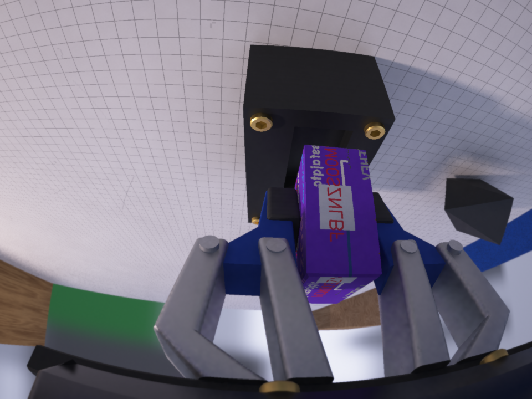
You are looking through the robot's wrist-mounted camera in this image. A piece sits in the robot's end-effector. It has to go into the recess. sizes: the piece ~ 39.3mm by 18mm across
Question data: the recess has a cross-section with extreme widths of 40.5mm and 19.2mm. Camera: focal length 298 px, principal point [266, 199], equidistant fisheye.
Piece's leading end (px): [322, 182]
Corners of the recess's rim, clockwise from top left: [294, 126], [353, 131], [327, 190], [283, 188]
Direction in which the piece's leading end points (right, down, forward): [0.05, -0.87, 0.48]
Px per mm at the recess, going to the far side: 1.5
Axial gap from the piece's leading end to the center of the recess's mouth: 11.5 mm
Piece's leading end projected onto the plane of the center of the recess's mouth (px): [320, 154]
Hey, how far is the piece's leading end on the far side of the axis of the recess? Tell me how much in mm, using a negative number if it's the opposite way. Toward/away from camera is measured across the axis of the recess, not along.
-5.6
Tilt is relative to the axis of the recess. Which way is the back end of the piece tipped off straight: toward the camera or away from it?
The back end is tipped toward the camera.
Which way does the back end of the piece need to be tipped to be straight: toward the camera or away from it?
The back end needs to be tipped away from the camera.
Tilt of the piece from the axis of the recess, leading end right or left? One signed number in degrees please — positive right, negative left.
1
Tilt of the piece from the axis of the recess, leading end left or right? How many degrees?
1 degree right
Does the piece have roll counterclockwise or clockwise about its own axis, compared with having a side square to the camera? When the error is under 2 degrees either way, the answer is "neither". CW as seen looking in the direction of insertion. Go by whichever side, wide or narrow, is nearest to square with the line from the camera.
Clockwise
